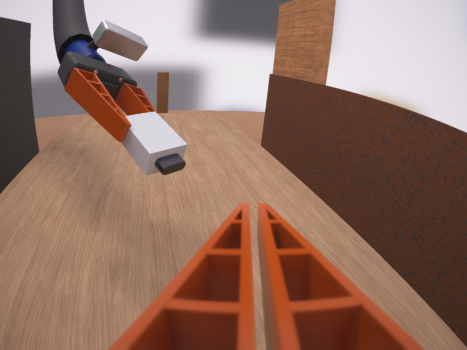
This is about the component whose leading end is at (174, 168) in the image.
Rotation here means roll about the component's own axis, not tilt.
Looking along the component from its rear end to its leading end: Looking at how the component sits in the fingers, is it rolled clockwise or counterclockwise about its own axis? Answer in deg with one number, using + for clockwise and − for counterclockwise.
21.1
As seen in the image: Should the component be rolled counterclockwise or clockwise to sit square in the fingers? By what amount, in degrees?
Clockwise, 21.1 degrees
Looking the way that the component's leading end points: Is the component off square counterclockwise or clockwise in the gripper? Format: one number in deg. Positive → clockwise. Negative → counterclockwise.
21.1
